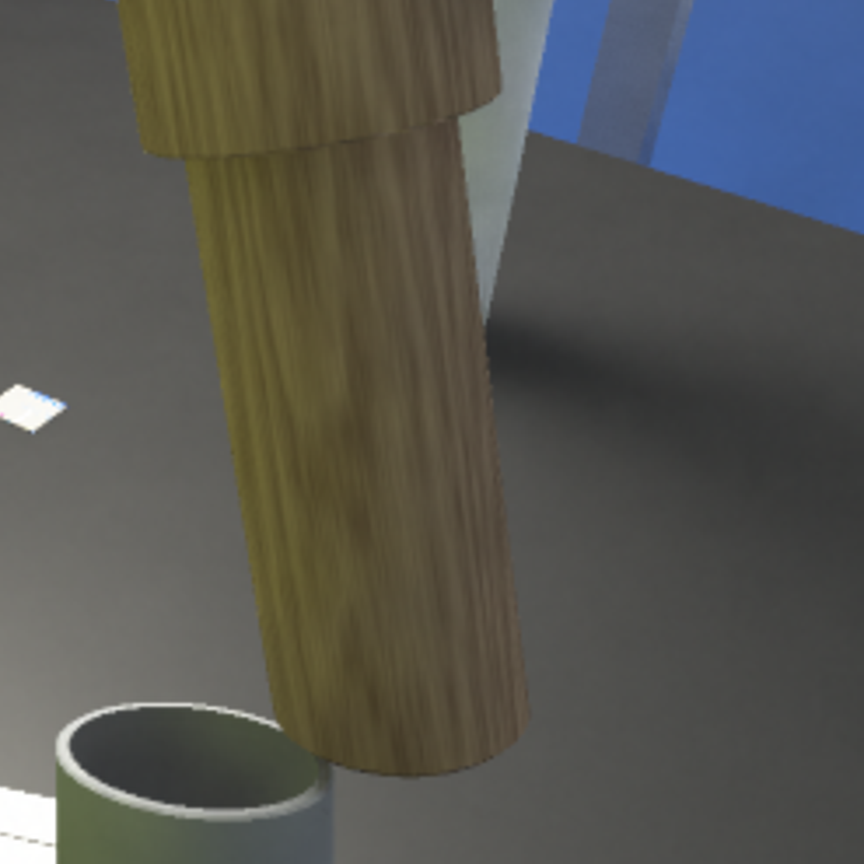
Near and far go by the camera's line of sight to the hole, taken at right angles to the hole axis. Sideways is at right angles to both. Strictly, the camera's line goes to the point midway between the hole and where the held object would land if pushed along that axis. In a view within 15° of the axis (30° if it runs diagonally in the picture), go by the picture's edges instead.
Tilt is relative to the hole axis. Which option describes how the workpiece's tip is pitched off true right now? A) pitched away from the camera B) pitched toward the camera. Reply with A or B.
A

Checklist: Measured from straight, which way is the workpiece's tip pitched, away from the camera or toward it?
The tip is pitched 10° away from the camera.

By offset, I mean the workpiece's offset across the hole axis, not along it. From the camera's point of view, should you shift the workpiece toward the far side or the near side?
The near side

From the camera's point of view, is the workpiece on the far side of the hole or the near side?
The far side

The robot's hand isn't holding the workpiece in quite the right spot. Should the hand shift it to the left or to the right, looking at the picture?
It should shift it to the left.

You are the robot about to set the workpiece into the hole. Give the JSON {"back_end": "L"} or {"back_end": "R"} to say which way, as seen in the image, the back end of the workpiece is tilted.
{"back_end": "L"}

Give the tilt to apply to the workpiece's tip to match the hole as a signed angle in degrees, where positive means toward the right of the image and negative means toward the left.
-8°
